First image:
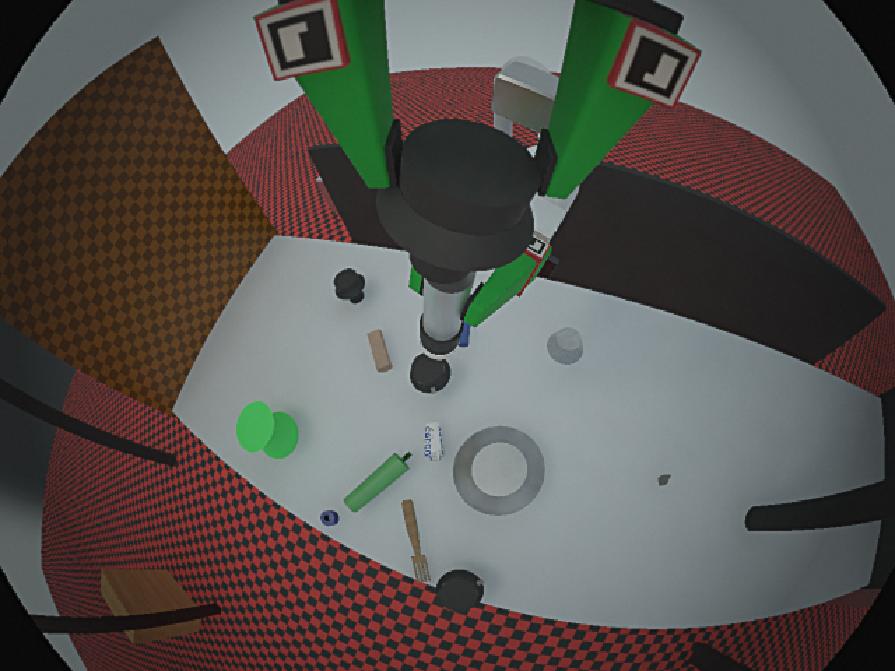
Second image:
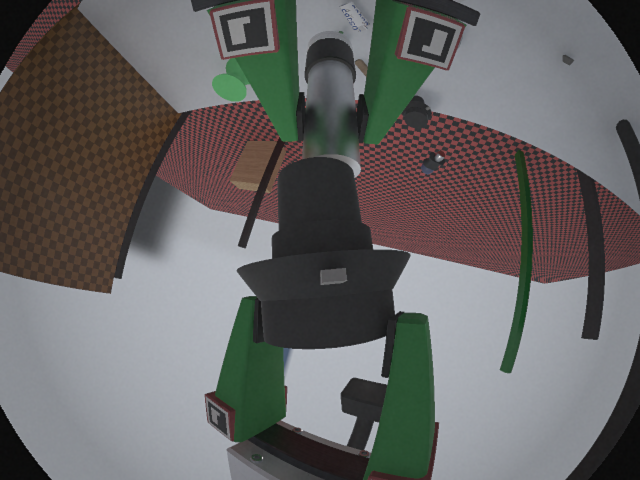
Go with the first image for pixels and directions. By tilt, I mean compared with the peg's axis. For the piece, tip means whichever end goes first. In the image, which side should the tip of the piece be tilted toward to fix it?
Right
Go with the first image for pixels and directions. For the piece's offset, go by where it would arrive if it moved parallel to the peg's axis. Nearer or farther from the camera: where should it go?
nearer
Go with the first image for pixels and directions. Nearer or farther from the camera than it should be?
farther
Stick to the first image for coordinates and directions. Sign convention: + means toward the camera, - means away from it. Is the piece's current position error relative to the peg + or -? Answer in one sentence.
The error is -.
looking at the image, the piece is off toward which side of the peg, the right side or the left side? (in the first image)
the left side
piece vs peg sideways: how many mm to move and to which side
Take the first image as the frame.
4.6 mm, right
